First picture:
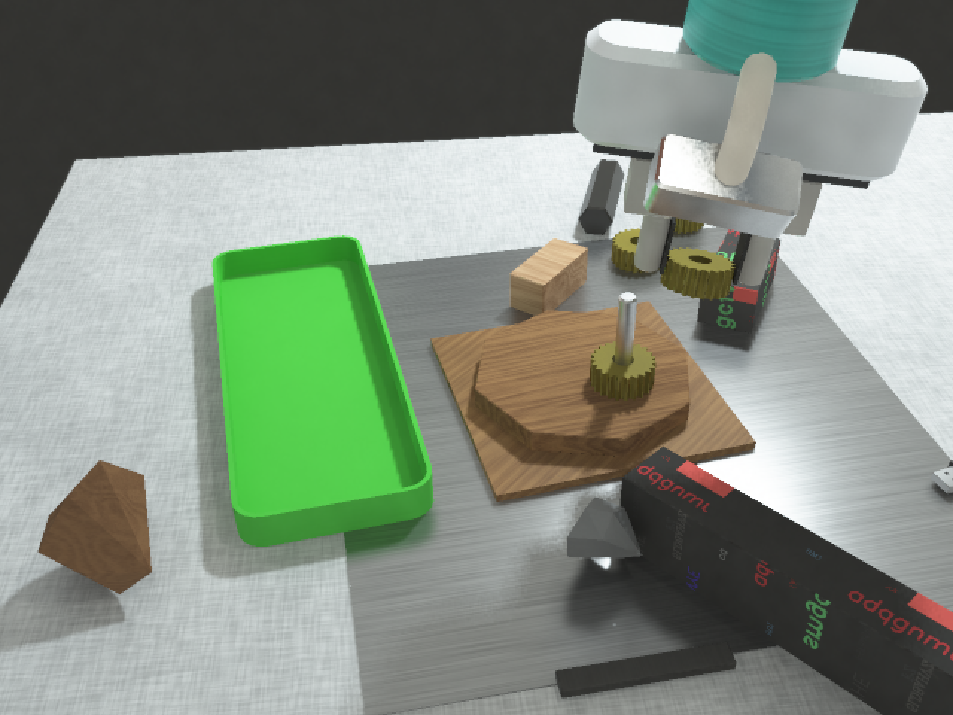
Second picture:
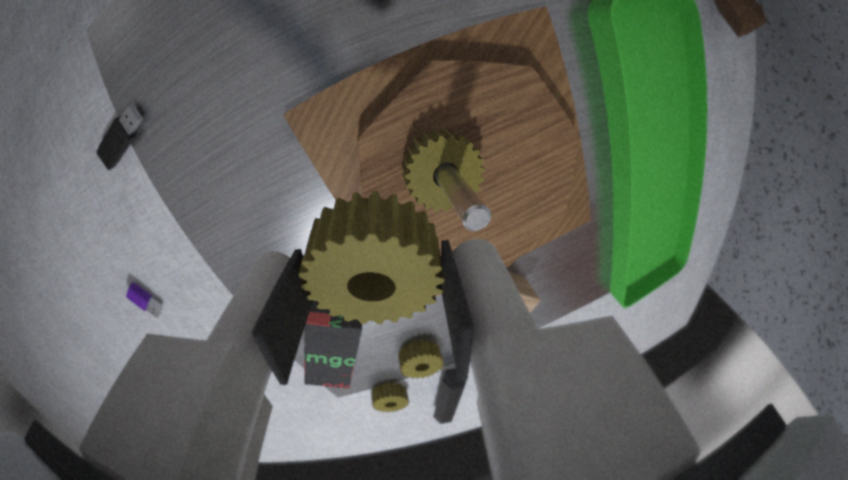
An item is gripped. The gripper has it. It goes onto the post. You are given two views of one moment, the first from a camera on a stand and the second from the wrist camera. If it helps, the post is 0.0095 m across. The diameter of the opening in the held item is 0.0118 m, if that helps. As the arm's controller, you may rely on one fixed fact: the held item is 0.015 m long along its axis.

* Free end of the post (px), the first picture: [628, 296]
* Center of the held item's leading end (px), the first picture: [694, 286]
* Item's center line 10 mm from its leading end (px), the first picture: [698, 268]
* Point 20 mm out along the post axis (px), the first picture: [631, 263]
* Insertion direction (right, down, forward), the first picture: [0.02, 0.81, 0.59]
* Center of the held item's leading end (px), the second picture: [373, 244]
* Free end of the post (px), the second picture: [478, 219]
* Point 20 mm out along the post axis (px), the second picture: [503, 256]
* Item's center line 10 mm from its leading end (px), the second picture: [371, 272]
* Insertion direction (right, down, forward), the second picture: [-0.18, -0.52, 0.83]
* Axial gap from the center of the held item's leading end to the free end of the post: 8.1 mm
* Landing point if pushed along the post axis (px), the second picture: [372, 229]
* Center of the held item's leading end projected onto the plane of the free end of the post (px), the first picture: [692, 300]
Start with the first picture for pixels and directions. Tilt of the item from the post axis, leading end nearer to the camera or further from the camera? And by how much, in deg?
Nearer, 12.5°
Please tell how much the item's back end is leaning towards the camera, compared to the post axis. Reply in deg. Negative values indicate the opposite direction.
-12.5
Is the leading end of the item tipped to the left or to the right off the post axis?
Left
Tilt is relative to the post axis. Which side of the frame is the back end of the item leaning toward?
Right
